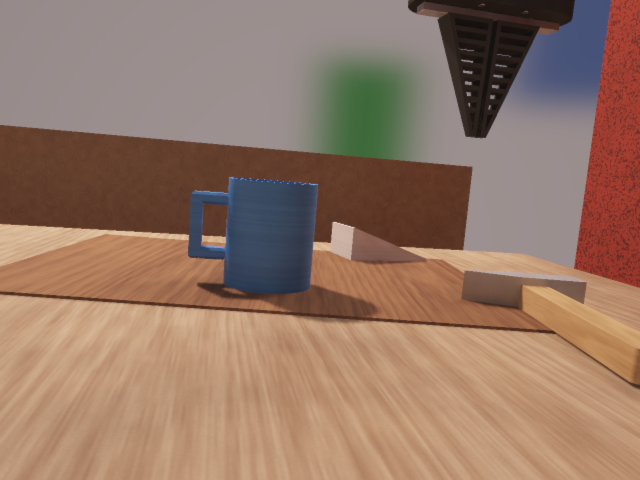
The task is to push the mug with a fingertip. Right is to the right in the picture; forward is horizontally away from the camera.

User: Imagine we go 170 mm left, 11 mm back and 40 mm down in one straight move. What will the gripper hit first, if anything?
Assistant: Nothing
